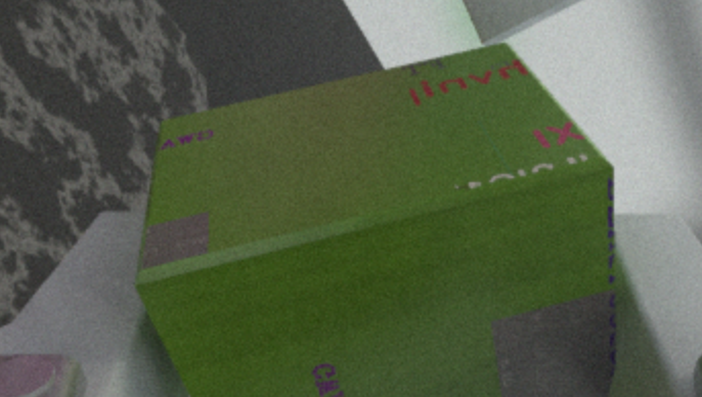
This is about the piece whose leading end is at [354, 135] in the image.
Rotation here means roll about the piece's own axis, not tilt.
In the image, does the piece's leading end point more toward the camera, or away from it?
toward
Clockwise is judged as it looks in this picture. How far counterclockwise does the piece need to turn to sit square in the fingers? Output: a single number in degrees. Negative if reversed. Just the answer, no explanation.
-10
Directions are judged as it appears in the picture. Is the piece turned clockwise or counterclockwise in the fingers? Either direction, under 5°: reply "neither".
counterclockwise
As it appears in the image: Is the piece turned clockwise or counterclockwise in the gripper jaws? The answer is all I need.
counterclockwise
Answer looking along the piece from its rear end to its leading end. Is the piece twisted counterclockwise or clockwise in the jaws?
clockwise
